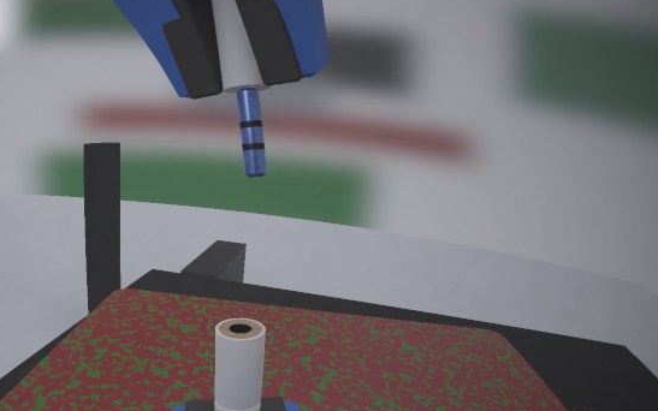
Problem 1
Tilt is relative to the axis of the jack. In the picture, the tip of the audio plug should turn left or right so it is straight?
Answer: left

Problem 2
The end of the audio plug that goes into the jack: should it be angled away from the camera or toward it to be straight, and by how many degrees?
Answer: Away from the camera, 3.2°

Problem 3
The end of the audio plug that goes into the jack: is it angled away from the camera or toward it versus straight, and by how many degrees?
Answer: Toward the camera, 3.2°

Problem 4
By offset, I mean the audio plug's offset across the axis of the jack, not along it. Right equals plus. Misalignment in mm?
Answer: 2 mm

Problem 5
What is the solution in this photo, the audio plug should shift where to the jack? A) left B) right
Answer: A

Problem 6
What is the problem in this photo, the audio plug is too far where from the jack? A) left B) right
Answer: B

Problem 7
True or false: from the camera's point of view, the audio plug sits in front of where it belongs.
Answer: True

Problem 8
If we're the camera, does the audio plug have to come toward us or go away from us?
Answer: away from us
